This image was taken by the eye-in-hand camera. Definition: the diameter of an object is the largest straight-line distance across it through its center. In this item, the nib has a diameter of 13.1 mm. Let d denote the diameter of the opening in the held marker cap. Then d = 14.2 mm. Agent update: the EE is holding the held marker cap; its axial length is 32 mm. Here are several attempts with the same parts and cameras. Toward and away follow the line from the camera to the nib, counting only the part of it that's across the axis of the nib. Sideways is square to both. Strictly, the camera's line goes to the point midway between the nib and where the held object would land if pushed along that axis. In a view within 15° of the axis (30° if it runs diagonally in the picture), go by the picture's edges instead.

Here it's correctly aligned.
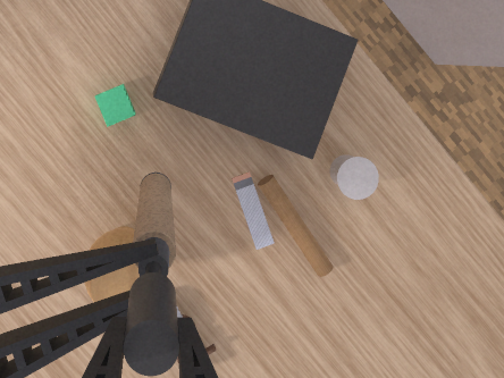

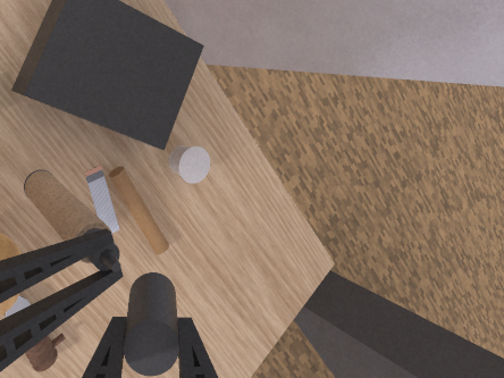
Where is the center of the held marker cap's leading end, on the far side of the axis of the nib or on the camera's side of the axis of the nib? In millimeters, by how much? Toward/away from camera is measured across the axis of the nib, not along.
Camera's side, 2.1 mm
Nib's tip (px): (116, 267)

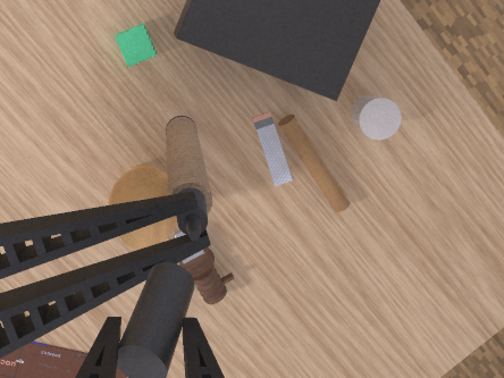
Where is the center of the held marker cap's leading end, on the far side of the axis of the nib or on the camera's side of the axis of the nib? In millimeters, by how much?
Far side, 8.9 mm
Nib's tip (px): (194, 235)

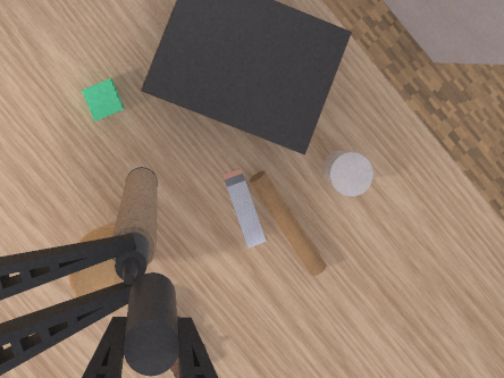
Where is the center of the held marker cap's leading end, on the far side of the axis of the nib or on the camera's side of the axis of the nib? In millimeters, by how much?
Far side, 5.0 mm
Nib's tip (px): (129, 279)

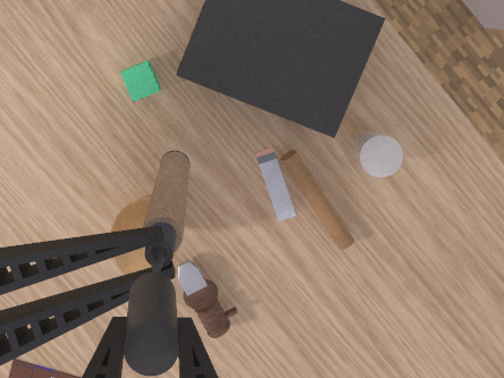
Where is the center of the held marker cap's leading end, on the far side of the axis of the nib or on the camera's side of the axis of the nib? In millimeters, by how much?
Camera's side, 1.9 mm
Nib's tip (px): (156, 267)

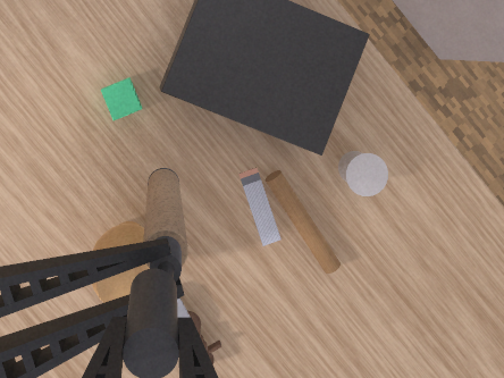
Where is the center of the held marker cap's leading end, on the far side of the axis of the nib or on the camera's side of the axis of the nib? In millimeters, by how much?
Far side, 0.1 mm
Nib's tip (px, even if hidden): (166, 283)

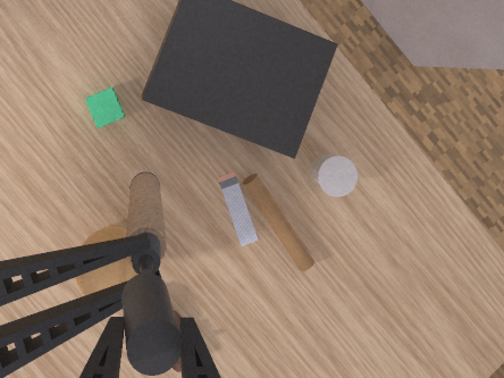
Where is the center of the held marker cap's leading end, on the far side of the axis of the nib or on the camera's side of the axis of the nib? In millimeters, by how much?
Camera's side, 2.7 mm
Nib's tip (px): (146, 273)

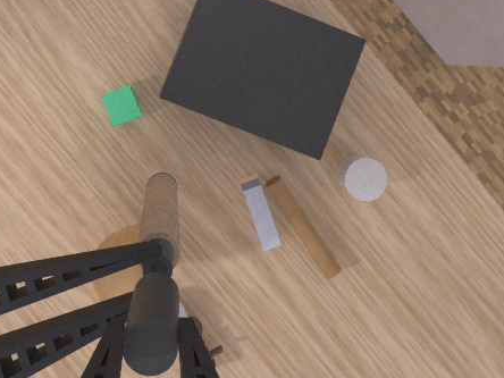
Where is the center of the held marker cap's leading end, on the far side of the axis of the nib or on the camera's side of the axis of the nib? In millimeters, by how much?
Camera's side, 0.1 mm
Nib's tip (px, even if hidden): (156, 283)
